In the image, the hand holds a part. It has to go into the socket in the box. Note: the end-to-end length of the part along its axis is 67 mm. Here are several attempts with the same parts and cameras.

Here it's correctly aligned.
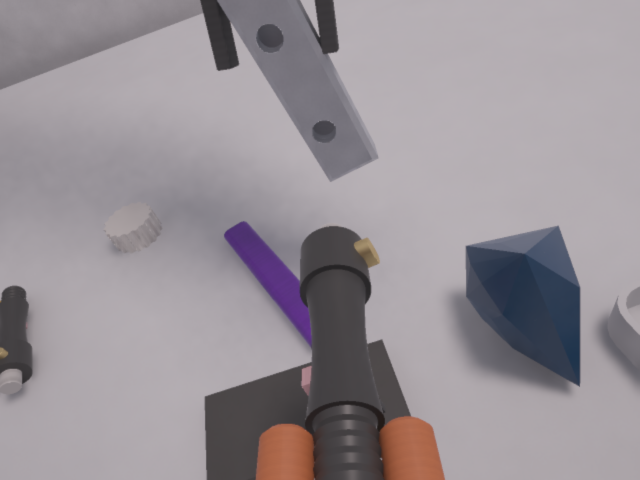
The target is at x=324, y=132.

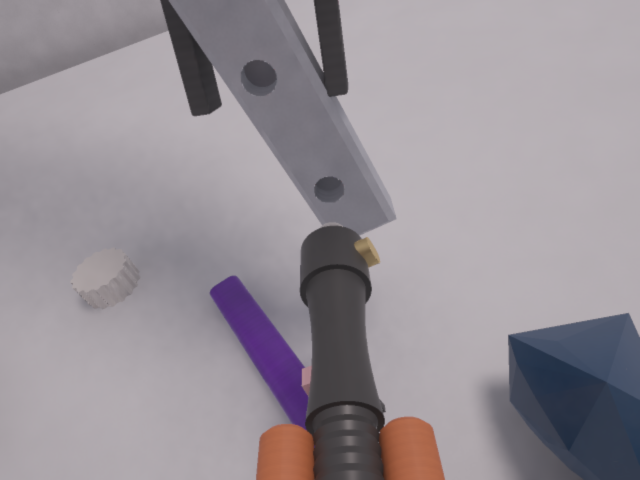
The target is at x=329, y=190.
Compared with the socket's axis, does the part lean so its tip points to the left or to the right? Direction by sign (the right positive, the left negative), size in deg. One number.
0
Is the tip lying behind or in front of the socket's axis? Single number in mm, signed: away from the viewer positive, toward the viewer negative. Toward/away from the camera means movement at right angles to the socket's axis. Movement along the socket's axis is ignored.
0.3

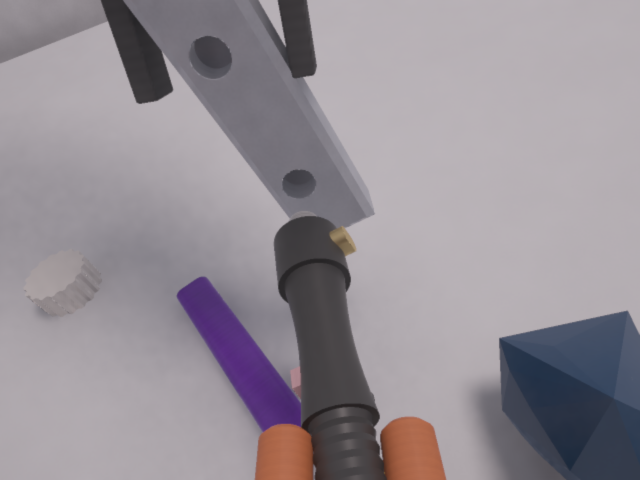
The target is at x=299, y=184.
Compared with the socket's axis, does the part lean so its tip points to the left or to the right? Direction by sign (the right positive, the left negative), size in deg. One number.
-4
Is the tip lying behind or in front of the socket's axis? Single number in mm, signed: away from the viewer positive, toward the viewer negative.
4.5

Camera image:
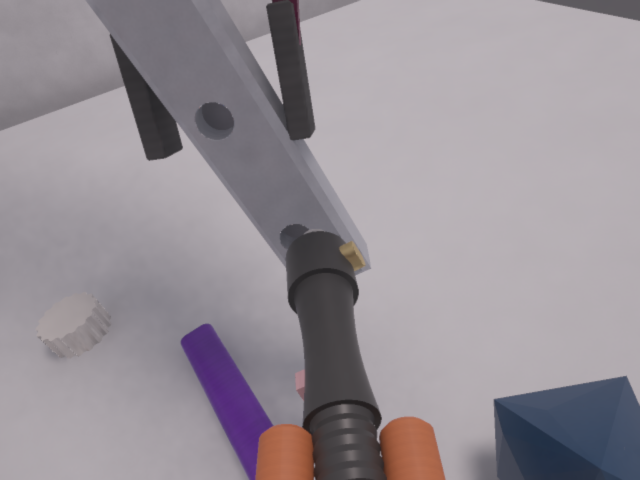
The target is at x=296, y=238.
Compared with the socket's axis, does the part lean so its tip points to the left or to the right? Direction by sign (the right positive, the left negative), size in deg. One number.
-5
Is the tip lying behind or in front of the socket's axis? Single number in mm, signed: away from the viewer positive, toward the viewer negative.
-3.3

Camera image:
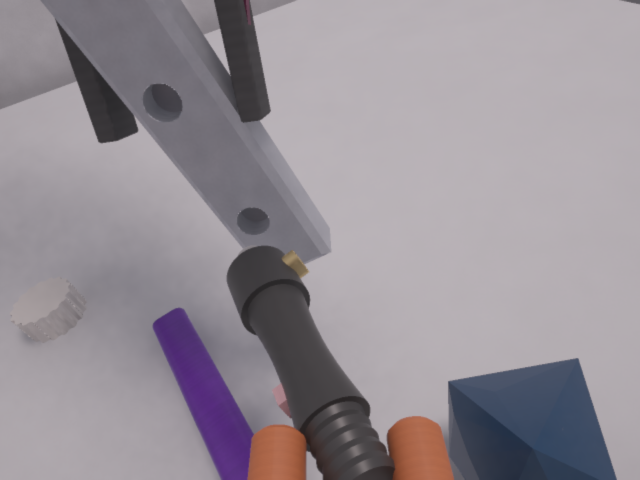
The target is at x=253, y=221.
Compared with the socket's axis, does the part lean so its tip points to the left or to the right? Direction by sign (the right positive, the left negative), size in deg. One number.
-21
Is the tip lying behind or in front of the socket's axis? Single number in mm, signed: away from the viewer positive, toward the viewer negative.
3.4

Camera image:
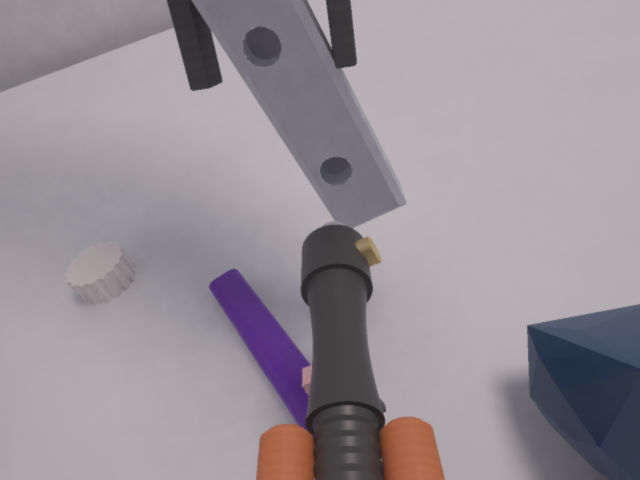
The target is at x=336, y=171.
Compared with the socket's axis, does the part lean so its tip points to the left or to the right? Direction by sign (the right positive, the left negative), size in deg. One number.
0
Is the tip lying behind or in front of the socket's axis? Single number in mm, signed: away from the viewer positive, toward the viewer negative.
8.5

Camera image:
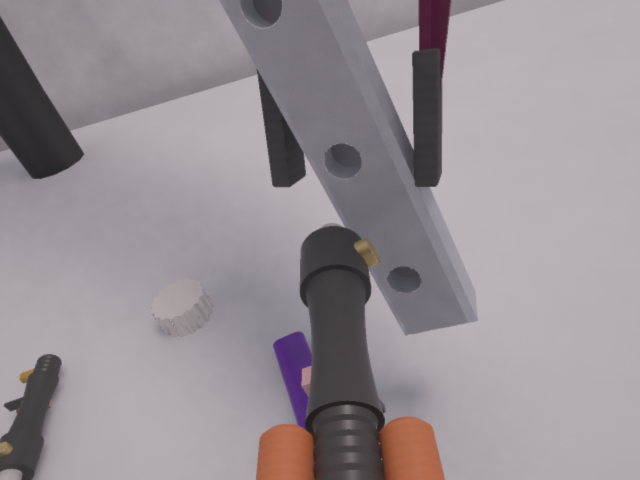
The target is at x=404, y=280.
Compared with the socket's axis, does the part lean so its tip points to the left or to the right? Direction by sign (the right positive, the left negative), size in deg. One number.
-15
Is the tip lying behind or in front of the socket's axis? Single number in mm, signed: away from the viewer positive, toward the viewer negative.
-11.0

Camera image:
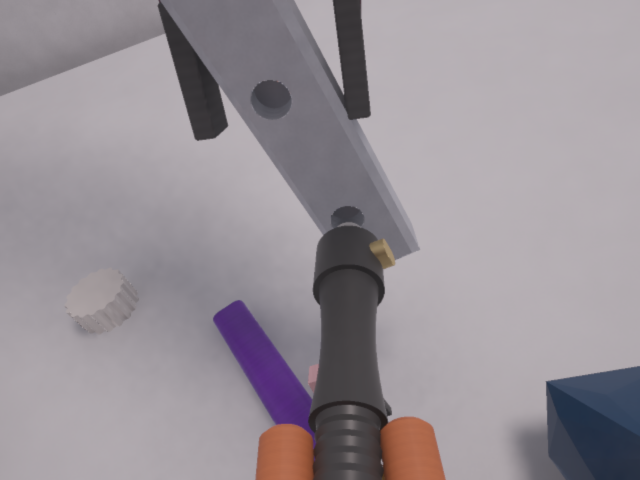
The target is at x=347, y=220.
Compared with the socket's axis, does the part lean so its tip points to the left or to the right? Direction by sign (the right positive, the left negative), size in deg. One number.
4
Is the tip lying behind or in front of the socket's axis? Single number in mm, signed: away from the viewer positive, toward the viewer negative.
0.5
